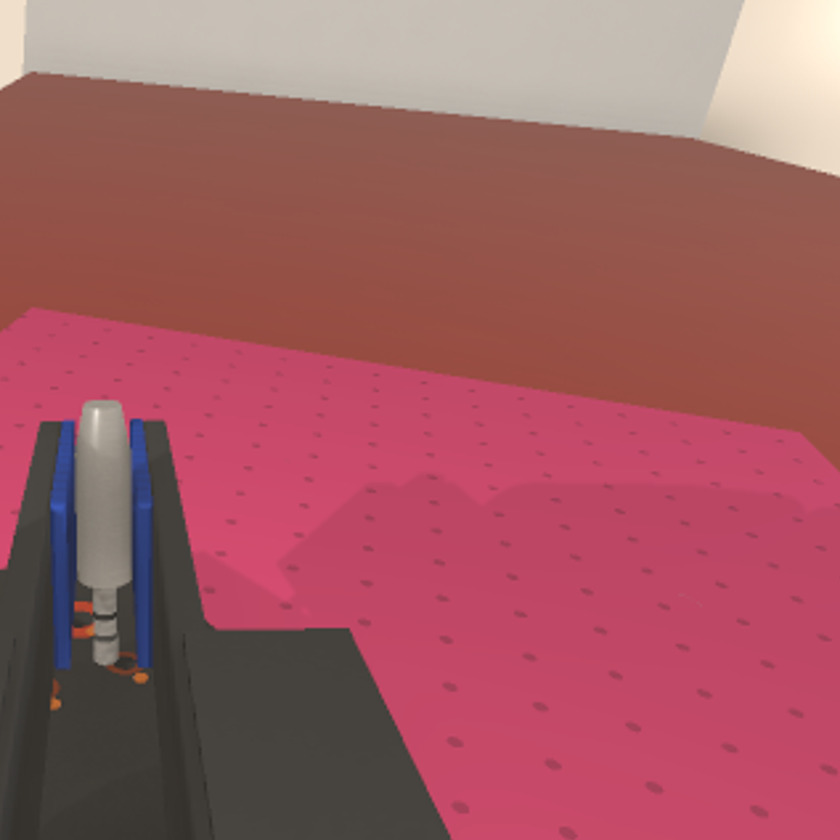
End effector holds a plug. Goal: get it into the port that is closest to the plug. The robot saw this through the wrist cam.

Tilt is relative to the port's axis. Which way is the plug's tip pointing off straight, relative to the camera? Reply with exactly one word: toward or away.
toward

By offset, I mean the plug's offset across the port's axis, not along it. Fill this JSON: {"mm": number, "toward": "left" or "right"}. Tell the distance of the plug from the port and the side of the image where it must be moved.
{"mm": 2.8, "toward": "right"}

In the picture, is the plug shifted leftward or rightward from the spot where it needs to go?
It's shifted leftward.

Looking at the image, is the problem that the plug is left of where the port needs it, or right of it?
It's left of it.

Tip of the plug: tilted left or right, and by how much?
Right by 3°

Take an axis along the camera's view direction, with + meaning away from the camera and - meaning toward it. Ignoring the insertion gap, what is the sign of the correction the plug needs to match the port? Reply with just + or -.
+
